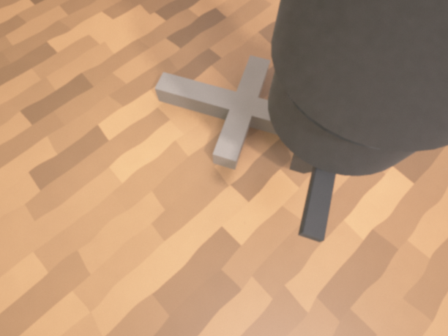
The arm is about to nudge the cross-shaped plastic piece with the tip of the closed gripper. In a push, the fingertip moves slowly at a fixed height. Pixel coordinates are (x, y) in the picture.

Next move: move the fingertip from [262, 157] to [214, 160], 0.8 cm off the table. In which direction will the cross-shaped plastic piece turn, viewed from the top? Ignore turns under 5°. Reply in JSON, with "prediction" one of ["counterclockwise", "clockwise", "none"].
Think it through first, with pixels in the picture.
In the picture, it goes mostly left.
The center of mass is at [243, 109].
The push's line passes below the center of mass.
Pushing left, below the center of mass, turns it clockwise.
Answer: {"prediction": "clockwise"}
